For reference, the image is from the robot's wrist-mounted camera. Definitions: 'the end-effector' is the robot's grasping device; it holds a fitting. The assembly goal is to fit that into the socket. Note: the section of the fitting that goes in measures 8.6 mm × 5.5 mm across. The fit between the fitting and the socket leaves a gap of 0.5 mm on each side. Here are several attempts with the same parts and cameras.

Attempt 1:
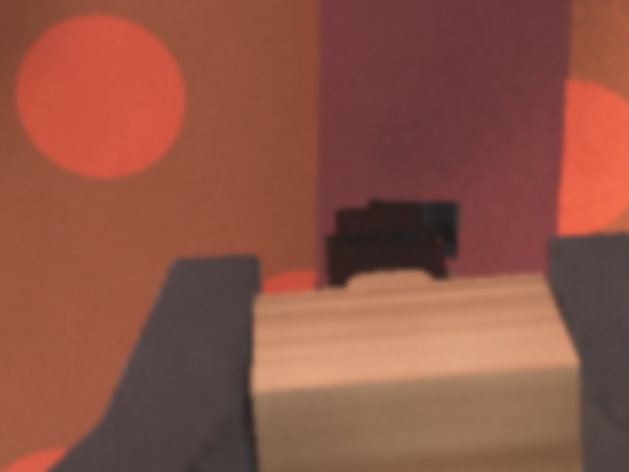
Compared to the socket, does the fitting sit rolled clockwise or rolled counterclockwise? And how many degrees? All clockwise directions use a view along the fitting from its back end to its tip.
5° counterclockwise
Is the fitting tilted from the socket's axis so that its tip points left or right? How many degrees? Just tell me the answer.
2° left
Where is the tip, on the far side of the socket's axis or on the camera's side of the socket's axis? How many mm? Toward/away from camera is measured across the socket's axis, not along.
2.8 mm to the camera's side
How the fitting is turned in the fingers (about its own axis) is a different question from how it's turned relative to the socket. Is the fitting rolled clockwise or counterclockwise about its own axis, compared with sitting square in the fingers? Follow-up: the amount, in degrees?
0°

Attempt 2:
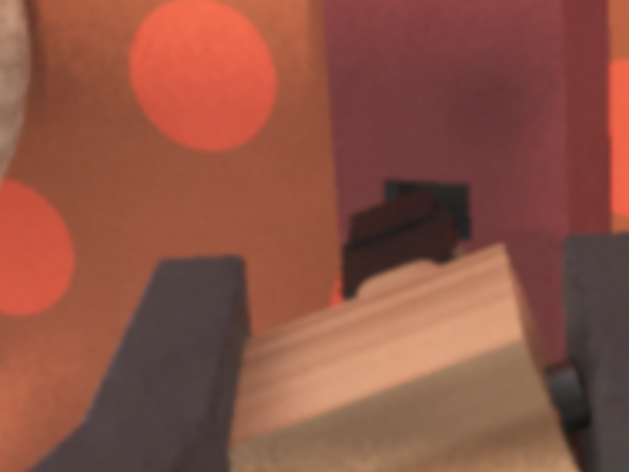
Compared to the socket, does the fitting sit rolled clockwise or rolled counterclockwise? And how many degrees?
18° counterclockwise
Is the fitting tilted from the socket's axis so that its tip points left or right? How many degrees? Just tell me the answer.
18° left
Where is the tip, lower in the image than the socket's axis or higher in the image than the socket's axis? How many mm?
2.6 mm higher
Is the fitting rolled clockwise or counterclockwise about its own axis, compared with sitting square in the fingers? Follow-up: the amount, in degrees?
18° counterclockwise

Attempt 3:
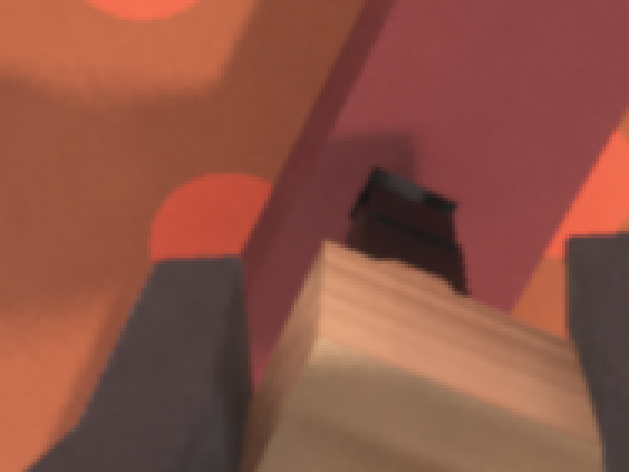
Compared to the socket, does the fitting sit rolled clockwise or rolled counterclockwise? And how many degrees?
2° counterclockwise
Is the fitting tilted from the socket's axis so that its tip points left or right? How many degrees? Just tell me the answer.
1° left
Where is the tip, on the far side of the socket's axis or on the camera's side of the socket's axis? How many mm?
0.1 mm to the far side
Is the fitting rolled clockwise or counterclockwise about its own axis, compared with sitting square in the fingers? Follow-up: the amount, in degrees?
27° clockwise

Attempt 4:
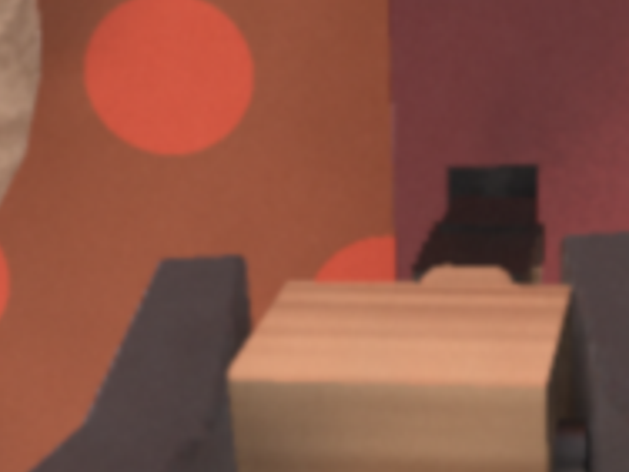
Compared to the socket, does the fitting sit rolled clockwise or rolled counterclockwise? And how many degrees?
2° counterclockwise
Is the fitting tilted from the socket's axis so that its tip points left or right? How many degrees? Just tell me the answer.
11° right
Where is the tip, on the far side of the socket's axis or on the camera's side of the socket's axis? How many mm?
0.0 mm
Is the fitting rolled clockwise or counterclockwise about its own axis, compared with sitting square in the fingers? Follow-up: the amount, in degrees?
0°

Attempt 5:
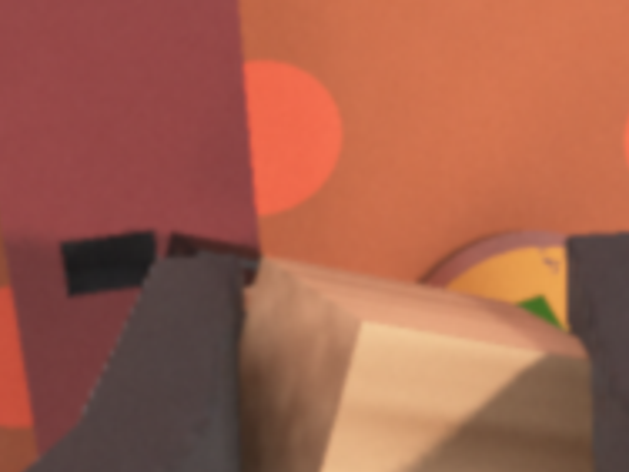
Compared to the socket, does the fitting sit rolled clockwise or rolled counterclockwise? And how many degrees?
23° clockwise
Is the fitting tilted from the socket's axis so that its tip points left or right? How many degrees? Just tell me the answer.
14° left
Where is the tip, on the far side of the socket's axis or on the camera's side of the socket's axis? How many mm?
1.8 mm to the camera's side
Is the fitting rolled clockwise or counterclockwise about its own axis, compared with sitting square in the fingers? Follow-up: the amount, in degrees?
20° clockwise

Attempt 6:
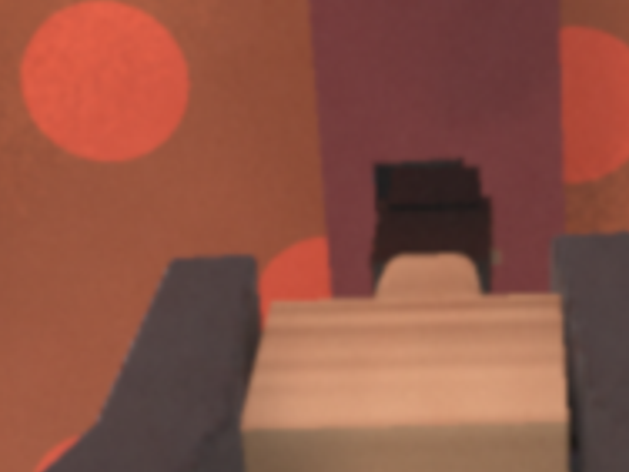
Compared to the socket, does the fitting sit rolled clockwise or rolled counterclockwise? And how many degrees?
0°
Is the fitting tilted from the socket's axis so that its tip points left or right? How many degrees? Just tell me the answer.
5° right
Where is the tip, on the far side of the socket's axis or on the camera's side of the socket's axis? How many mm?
3.2 mm to the camera's side
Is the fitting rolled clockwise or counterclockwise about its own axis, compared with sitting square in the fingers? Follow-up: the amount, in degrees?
0°

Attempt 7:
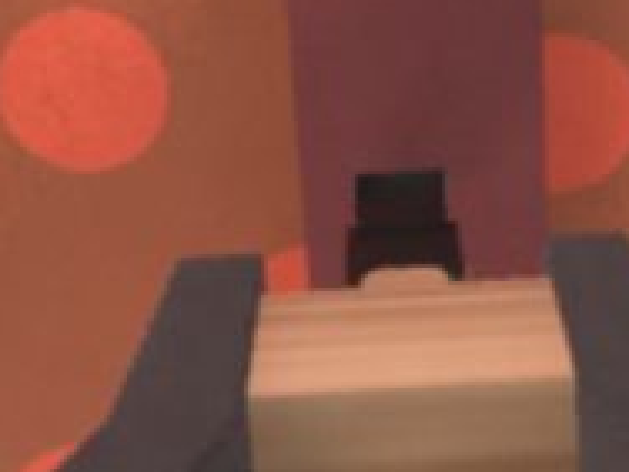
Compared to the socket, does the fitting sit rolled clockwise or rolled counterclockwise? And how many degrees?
0°
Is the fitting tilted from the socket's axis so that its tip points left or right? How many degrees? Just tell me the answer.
0°
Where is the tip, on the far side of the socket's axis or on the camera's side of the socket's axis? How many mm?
0.0 mm
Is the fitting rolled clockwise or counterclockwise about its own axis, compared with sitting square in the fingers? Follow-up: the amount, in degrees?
0°

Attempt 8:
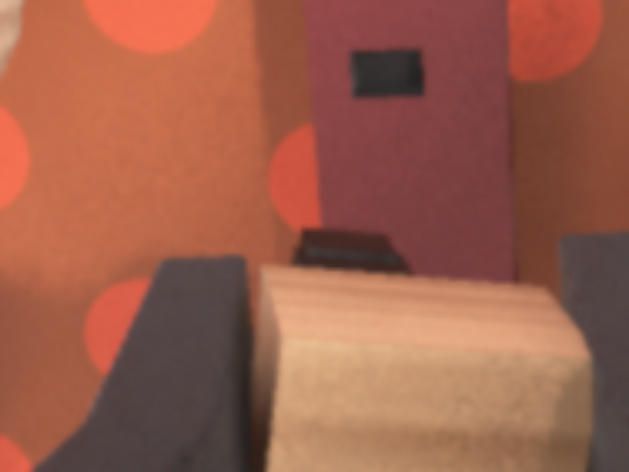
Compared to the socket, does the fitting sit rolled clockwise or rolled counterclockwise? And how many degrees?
10° clockwise
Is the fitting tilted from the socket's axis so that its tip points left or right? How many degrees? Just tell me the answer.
10° left
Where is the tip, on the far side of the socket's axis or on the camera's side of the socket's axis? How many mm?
2.8 mm to the far side
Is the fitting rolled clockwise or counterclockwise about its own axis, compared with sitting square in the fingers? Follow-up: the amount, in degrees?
10° clockwise
